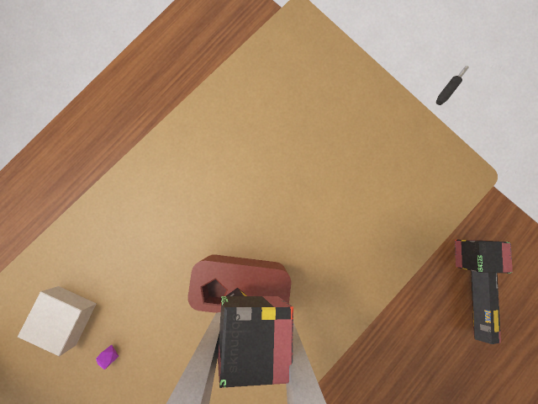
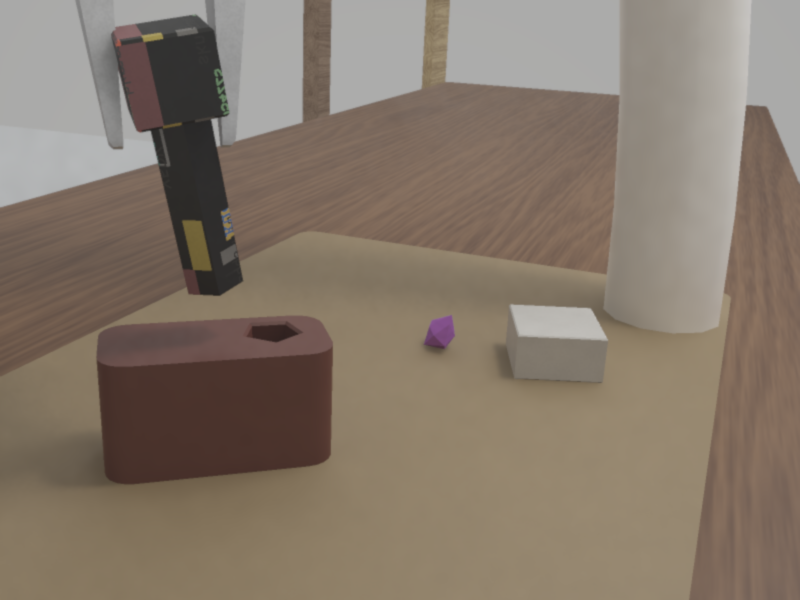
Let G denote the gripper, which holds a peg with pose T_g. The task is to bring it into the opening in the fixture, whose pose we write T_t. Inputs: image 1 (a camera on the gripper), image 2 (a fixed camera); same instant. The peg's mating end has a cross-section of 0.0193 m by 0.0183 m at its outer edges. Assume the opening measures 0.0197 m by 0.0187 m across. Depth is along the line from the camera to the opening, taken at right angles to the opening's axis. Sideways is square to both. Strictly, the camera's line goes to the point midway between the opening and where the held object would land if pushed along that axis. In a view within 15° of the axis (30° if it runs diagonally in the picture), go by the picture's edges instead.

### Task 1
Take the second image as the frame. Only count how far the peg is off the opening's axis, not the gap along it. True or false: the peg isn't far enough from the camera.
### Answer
True
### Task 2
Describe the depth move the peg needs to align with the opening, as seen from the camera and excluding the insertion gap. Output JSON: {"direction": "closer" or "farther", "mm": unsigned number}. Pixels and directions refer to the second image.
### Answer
{"direction": "farther", "mm": 2.8}
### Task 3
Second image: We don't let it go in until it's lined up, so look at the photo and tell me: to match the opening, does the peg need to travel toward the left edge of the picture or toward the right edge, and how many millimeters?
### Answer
Toward the right edge, 19.8 mm
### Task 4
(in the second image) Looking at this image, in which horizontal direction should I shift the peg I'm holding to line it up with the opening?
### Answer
To the right.
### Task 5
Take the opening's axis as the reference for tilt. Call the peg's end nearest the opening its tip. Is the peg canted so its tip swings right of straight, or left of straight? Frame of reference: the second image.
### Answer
Right
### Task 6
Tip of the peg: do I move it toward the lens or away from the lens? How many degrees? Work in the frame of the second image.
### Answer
Toward the lens, 7°
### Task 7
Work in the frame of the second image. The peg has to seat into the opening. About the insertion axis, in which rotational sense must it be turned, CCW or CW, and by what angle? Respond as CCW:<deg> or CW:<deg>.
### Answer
CW:4
